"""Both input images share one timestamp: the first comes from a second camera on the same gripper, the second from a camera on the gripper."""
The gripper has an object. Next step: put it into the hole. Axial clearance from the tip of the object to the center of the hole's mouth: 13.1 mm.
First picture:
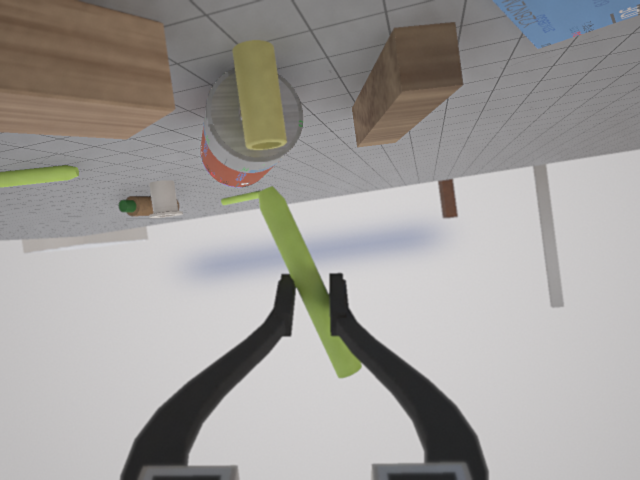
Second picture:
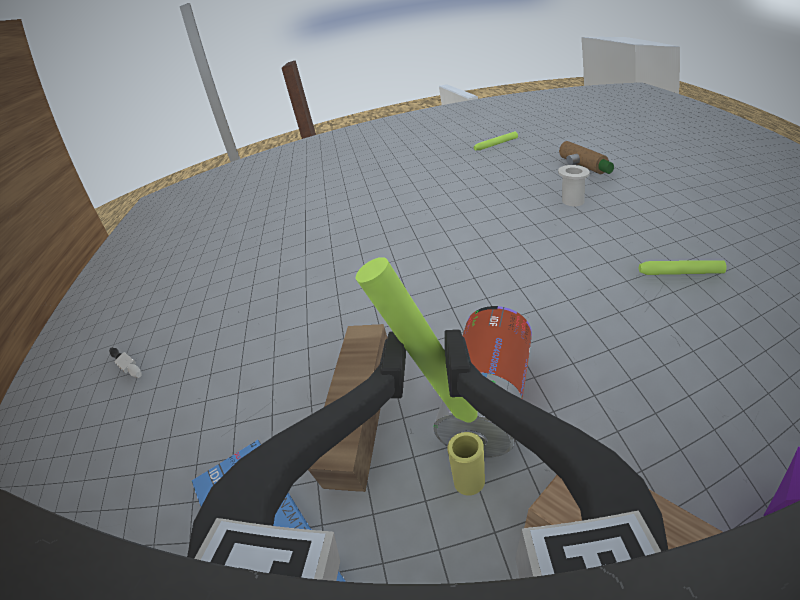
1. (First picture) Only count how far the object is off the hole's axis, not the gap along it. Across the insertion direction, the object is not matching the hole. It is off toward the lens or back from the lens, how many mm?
Back from the lens, 4.5 mm.
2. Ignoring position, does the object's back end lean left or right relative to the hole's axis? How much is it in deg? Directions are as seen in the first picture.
16.9 degrees right
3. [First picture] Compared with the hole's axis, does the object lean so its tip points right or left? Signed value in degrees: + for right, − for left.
-16.9
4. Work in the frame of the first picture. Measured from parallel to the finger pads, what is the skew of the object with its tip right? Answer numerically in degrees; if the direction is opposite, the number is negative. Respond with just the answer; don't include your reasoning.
-24.2
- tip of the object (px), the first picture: [265, 189]
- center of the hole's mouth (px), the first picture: [266, 145]
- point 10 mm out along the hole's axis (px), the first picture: [271, 177]
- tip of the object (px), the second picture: [470, 415]
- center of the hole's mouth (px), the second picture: [465, 446]
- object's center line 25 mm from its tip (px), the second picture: [440, 371]
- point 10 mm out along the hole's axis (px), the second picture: [463, 431]
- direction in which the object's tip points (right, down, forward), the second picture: [0.46, 0.70, 0.54]
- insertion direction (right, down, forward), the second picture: [0.18, 0.77, 0.62]
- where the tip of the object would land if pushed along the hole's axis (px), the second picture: [472, 435]
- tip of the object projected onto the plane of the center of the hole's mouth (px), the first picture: [259, 149]
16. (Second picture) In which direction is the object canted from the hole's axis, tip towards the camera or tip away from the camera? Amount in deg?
0.9 degrees towards
